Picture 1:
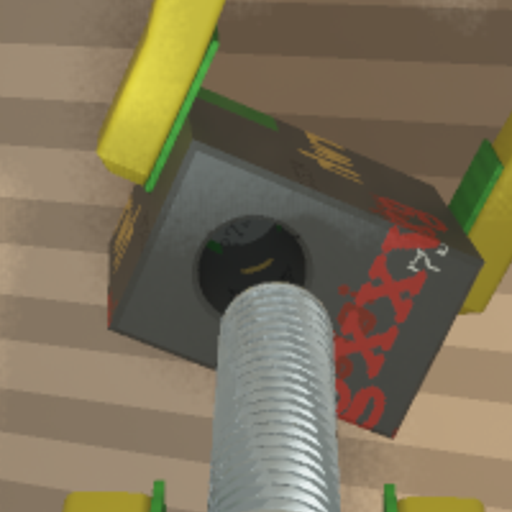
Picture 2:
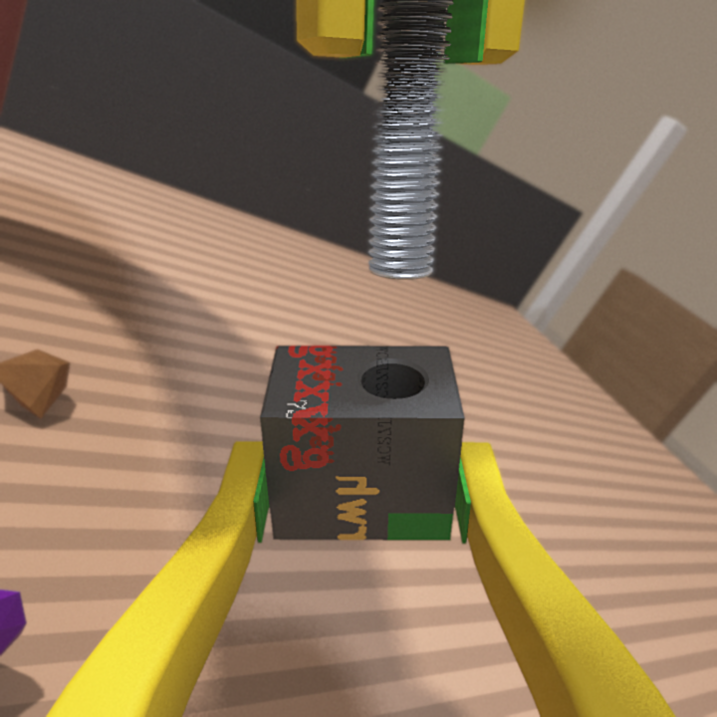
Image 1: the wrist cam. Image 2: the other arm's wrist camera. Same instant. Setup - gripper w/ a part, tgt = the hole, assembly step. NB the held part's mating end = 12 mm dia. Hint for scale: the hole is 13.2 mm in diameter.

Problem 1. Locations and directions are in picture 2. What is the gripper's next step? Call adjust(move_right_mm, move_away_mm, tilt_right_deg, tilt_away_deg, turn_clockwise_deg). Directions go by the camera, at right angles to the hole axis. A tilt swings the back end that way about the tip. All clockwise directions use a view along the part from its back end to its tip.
adjust(-0.6, 2.3, -1, -10, 0)
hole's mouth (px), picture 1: [252, 273]
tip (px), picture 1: [276, 329]
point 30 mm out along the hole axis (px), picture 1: [275, 368]
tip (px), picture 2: [400, 271]
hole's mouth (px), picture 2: [393, 377]
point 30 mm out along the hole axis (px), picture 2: [398, 239]
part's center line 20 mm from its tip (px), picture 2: [406, 155]
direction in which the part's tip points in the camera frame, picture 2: [-0.03, 0.92, 0.39]
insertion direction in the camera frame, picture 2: [0.00, 0.84, 0.54]
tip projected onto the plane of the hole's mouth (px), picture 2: [395, 384]
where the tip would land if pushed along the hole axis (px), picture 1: [257, 255]

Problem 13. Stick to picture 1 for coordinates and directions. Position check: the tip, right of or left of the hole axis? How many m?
right, 0.001 m
